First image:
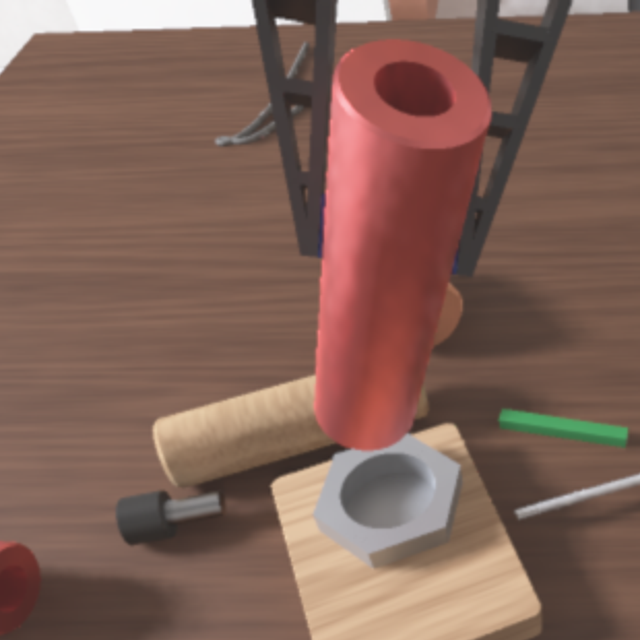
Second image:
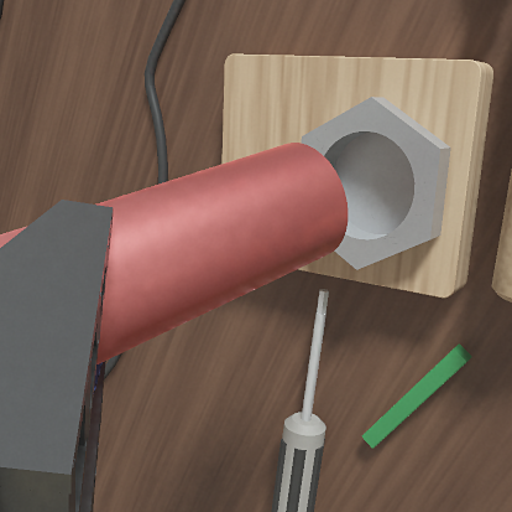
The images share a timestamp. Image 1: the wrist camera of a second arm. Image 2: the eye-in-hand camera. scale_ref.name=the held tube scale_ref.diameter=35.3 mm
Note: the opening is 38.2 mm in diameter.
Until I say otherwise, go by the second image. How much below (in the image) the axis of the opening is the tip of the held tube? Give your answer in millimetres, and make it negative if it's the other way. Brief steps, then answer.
Tip at (303, 201), opening at (363, 186)
Gap along the axis ≈ 46.1 mm
Pushed straight in, it lands at (367, 188)
Its miss has a component of 2.3 px toward the bottom of the picture
Scale that way ≈ 2.84 px/mm
Offset = 2.3 / 2.84 = 0.8 mm
Answer: +0.8
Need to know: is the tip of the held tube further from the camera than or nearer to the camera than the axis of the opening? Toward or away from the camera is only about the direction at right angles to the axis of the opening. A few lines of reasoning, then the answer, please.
The second image: tip at (303, 201), opening at (363, 186)
The first image: tip at (365, 407), opening at (387, 489)
Let g be the gap along the axis, d the offset away from the second image's camera, and s the offset downward in the second image
s ≈ 0.8 mm
In the second image it looks 18.4 mm out along the axis: 0.42 g + 0.91 d = 18.4
In the first image it looks 30.2 mm out along the axis: 0.63 g - 0.73 d + 0.27 s = 30.2
Solving: g = 46.3 mm, d = -1.1 mm
Answer: nearer
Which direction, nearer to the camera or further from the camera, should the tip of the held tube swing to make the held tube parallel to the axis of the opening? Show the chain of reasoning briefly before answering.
If it were straight, the held tube would be seen about 30° from end-on
It's seen about 48° from end-on
Its back end leans 48 - 30 = 18° further from the camera, so its tip points nearer to the camera
Answer: further
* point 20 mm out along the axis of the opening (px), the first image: (378, 457)
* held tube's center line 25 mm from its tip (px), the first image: (371, 367)
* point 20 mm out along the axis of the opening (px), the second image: (338, 191)
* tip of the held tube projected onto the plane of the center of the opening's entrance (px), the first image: (387, 486)
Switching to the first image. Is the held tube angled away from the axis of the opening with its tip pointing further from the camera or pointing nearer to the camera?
further
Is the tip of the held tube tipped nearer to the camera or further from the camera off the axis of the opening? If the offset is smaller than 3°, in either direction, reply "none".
further
